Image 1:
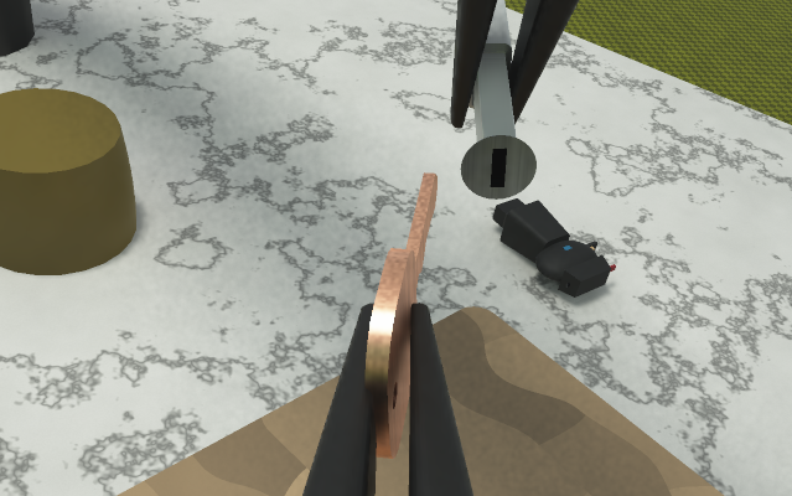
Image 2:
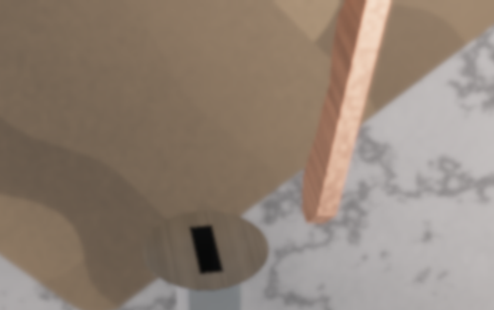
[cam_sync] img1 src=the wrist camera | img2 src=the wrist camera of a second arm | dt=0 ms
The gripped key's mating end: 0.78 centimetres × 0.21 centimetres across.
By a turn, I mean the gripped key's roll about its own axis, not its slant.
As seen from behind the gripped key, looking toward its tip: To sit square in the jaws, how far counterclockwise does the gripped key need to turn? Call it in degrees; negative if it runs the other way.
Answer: 0
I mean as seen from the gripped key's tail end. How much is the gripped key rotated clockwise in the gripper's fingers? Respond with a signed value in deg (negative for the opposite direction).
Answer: 0
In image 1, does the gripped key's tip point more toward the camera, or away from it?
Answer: Away
